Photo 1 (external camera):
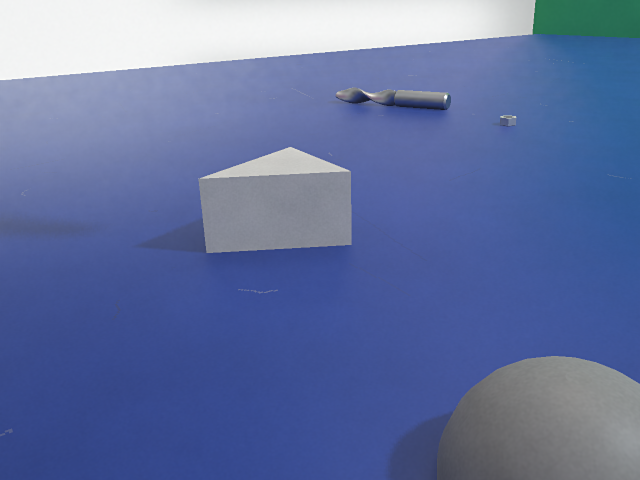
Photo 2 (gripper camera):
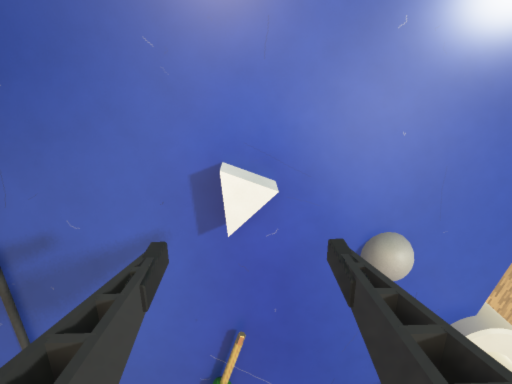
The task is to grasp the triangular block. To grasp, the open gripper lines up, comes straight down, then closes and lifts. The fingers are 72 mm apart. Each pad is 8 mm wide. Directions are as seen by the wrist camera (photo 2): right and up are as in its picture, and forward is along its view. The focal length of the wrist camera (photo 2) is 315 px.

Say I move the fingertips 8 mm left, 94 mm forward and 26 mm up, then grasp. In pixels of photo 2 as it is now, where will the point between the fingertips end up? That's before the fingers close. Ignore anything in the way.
[240, 192]

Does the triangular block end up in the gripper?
Yes.

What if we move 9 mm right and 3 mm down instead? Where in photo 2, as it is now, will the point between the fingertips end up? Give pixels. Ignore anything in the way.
[268, 257]

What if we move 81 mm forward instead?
[251, 229]
